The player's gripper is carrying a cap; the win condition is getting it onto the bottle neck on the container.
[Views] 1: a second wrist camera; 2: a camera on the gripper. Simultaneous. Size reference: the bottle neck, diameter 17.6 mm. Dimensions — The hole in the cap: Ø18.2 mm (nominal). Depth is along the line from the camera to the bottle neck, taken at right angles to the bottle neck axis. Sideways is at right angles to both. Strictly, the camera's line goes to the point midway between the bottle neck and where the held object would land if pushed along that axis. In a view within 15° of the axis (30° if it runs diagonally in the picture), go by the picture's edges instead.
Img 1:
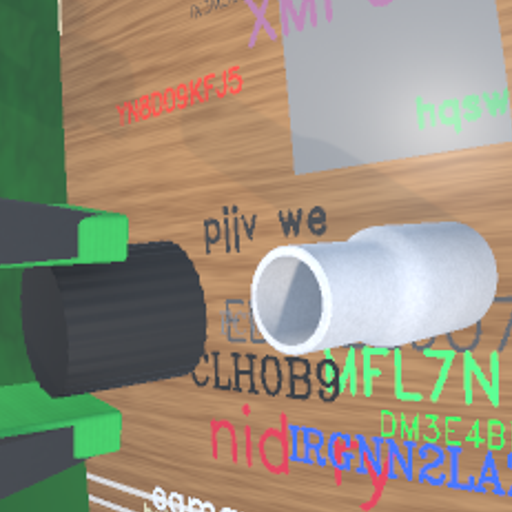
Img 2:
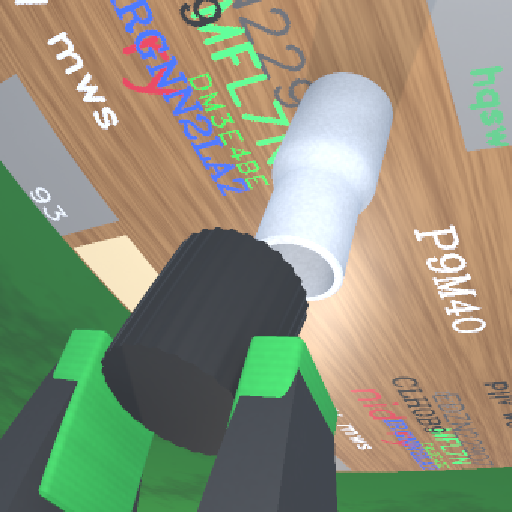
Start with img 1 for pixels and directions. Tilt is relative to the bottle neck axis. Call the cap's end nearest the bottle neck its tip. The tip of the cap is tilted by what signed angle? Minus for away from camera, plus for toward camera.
+11.1°

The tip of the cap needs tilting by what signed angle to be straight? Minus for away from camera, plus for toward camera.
-11.1°

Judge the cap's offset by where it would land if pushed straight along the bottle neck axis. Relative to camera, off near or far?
Far

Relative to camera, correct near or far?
Near

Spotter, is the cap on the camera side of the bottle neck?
No
